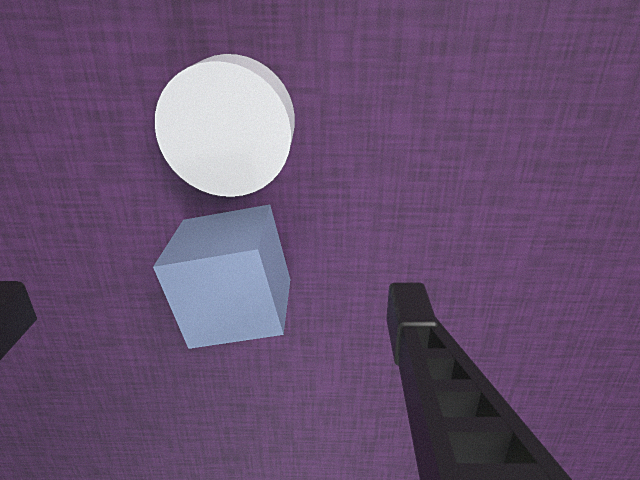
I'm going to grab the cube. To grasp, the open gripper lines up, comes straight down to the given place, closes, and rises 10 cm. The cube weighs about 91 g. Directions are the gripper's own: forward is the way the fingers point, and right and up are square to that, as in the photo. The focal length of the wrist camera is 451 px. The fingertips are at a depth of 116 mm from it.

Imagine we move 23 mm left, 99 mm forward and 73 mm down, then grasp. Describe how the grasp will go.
It's held firmly, and lifts cleanly.
